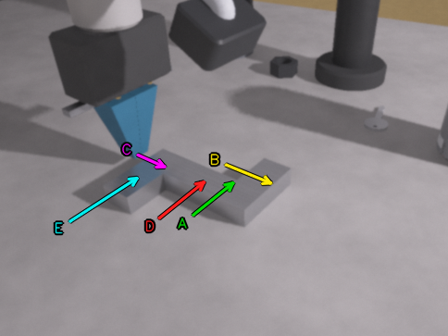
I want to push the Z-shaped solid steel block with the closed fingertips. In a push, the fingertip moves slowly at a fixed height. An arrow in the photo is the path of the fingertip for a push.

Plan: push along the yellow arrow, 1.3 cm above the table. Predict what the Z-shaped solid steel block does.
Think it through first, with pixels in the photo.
The push goes from (226, 164) to (270, 183).
In the photo, it goes mostly right.
The center of mass is at (200, 184).
The push's line passes above the center of mass.
Pushing right, above the center of mass, turns it clockwise.
Answer: It slides, and turns clockwise by about 10° (seen from above).
